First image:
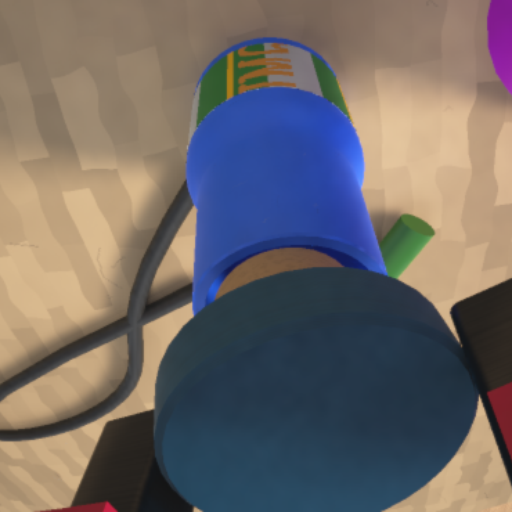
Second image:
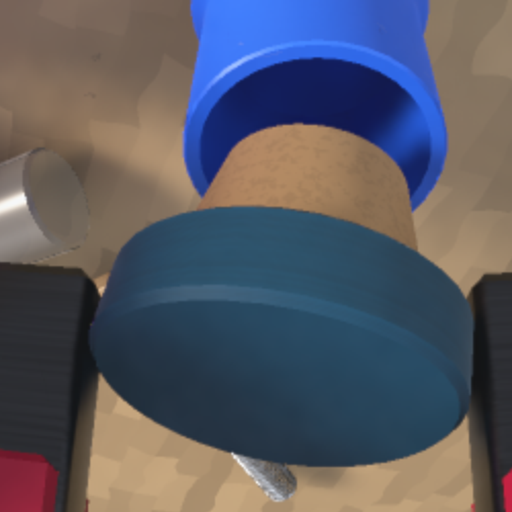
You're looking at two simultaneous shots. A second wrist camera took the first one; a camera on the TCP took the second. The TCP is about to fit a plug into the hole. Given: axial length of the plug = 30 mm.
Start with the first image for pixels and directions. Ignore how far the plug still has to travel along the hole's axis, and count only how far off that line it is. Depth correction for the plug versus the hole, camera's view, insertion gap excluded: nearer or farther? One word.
farther
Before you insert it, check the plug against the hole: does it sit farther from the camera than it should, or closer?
Closer
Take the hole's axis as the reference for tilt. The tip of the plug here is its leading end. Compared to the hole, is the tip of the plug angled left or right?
Left.
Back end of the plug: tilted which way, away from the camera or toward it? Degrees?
Toward the camera, 12°
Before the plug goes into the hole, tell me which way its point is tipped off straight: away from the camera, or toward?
Away
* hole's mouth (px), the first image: (292, 308)
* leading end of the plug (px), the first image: (286, 310)
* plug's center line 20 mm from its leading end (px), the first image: (309, 393)
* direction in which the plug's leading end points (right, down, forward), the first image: [-0.20, -0.33, 0.92]
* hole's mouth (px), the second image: (315, 155)
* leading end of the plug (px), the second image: (314, 189)
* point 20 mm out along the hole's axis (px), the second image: (319, 267)
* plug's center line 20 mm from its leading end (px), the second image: (289, 320)
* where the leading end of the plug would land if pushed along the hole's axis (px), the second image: (314, 175)
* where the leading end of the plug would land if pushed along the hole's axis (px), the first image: (284, 297)
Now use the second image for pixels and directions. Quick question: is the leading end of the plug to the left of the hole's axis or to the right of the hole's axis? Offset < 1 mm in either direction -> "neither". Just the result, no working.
neither
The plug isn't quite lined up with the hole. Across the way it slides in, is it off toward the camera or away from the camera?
away
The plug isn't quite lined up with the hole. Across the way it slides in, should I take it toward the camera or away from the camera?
toward
